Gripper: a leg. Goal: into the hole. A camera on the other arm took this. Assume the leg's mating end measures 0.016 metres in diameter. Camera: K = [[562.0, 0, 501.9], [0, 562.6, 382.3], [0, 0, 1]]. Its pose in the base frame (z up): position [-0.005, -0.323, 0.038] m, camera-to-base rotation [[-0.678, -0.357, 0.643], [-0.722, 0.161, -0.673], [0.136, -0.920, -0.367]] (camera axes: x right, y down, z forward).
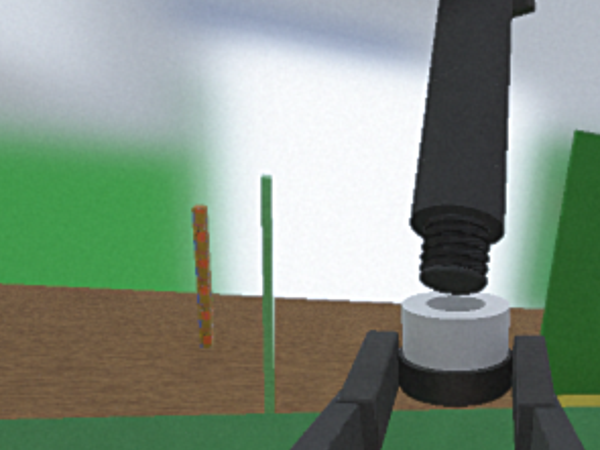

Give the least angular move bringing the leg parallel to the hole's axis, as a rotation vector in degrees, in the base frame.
[-25, -24, 3]
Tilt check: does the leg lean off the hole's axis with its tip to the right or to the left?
Left
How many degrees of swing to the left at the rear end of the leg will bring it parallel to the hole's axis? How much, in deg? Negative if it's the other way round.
4
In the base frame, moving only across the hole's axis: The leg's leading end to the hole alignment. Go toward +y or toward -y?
-y
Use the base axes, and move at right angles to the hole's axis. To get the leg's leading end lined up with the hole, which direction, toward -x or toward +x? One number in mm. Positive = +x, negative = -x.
21
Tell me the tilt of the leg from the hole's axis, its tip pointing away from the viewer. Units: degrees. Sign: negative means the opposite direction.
-34
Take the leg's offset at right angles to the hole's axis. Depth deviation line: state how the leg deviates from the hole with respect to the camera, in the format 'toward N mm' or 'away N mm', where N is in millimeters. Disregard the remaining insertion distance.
toward 28 mm
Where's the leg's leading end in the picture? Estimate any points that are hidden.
(452, 283)
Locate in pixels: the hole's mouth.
(456, 303)
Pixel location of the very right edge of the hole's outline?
(486, 303)
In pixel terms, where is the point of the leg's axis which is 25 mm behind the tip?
(461, 180)
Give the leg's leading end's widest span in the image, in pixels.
66
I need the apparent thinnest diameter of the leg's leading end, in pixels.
23
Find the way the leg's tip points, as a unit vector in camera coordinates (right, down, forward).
[-0.06, 0.98, -0.19]
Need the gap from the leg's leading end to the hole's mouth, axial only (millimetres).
12
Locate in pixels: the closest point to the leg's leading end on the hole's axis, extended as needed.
(456, 258)
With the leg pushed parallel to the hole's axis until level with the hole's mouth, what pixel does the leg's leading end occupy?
(452, 336)
